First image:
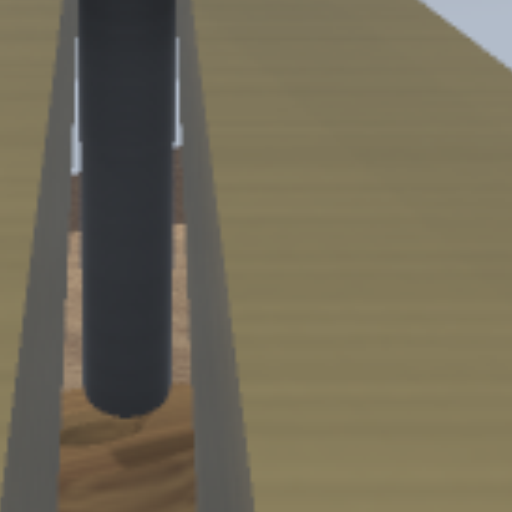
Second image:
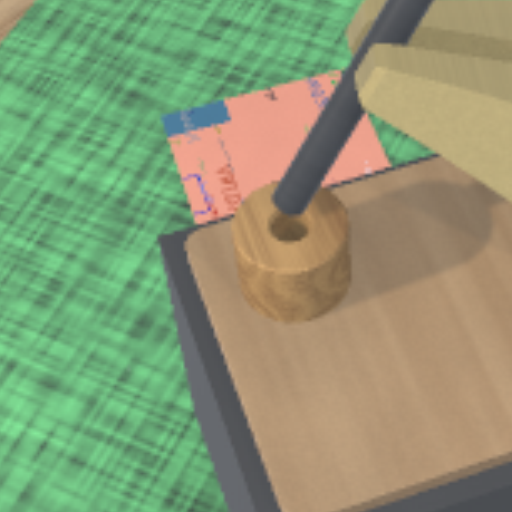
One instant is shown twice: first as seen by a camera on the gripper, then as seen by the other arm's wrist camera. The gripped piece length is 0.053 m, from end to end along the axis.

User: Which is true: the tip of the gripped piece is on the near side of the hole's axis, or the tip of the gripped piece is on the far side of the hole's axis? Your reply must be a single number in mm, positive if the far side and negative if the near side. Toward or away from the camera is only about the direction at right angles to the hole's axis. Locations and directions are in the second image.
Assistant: 3
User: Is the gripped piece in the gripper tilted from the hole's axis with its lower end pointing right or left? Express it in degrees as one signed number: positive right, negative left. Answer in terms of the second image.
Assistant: -28
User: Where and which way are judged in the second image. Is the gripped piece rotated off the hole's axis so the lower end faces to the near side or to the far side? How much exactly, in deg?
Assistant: near side, 8°
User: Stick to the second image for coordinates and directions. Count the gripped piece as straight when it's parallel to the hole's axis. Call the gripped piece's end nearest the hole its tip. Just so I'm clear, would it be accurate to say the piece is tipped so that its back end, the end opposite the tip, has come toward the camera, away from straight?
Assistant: No
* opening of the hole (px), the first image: (95, 426)
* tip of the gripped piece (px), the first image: (127, 383)
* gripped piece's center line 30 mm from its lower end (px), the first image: (127, 45)
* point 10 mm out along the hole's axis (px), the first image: (79, 291)
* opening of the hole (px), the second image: (290, 223)
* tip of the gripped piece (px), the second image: (288, 203)
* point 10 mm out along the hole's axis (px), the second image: (286, 190)
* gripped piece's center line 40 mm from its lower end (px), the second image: (385, 41)
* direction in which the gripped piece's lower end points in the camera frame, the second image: [-0.42, 0.69, 0.59]
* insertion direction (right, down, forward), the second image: [0.04, 0.63, 0.78]
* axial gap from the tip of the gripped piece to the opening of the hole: 3 mm
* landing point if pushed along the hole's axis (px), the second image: (289, 212)
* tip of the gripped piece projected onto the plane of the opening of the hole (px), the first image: (131, 421)
